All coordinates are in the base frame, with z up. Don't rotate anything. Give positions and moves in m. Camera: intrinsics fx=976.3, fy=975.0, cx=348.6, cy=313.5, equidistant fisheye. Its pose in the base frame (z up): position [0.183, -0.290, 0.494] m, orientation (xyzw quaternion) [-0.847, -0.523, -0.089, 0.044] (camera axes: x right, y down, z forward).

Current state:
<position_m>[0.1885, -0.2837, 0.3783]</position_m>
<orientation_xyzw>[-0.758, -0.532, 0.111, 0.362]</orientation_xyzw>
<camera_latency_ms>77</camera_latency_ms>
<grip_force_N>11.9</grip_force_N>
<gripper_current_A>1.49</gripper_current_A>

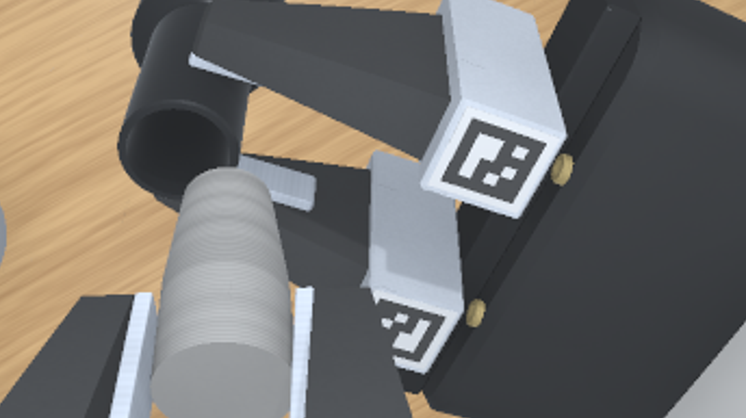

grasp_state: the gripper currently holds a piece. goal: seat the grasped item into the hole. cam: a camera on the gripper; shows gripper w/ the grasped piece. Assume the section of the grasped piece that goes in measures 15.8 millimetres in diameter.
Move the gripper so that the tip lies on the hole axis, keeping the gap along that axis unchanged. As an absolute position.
[0.1882, -0.2938, 0.3725]
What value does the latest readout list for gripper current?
1.49 A
